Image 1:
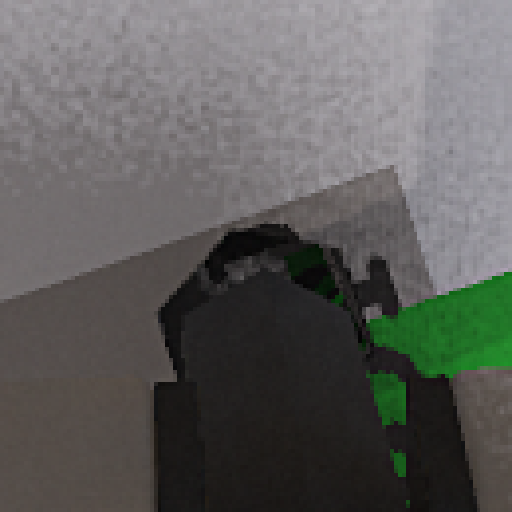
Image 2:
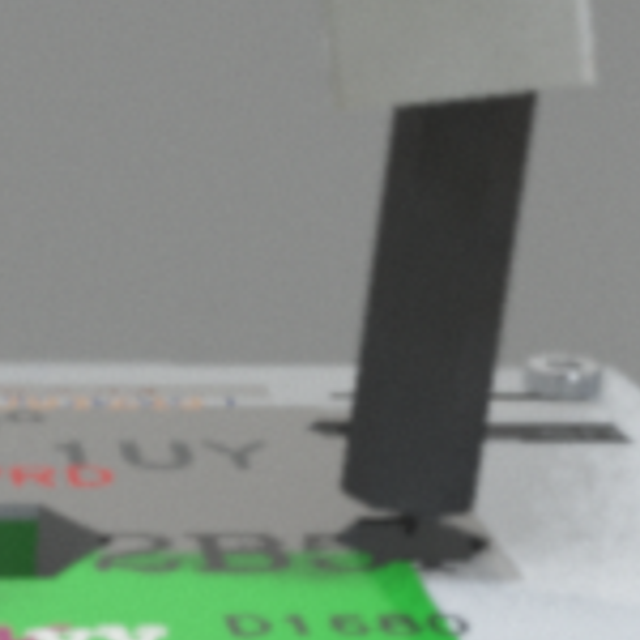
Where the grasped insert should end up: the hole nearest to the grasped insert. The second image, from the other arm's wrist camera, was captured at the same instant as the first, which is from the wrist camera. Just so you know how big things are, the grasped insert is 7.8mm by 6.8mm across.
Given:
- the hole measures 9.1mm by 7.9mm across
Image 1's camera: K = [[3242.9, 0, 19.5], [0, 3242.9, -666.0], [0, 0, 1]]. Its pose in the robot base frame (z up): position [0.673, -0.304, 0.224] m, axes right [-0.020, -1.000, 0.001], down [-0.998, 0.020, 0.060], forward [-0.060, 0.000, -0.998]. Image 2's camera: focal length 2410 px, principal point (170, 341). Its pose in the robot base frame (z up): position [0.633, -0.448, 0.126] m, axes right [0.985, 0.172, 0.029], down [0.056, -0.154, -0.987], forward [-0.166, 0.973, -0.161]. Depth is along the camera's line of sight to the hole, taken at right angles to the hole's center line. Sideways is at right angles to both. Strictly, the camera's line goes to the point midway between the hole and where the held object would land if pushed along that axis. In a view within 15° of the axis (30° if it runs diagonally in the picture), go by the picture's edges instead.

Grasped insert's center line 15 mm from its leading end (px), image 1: (289, 478)
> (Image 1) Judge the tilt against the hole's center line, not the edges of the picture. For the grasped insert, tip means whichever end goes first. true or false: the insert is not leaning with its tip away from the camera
false
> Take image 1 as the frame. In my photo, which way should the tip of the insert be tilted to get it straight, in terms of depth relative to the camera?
Toward the camera
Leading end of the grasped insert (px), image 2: (405, 505)
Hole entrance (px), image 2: (411, 539)
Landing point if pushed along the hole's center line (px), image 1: (260, 344)
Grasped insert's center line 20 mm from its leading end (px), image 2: (457, 156)
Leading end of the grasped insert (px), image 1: (267, 361)
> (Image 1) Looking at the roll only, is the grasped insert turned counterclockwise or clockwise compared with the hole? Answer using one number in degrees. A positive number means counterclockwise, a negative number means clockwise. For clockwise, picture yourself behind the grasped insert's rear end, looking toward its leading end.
-16.5
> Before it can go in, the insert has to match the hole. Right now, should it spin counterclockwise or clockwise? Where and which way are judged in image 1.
counterclockwise
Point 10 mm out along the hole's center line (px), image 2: (422, 369)
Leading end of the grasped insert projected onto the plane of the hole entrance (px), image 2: (403, 536)
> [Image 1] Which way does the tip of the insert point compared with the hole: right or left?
Right
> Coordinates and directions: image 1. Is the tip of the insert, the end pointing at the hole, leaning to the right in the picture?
Yes
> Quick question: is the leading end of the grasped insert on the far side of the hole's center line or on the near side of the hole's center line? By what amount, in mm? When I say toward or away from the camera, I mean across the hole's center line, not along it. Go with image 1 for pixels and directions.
Far side, 0.3 mm
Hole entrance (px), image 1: (266, 333)
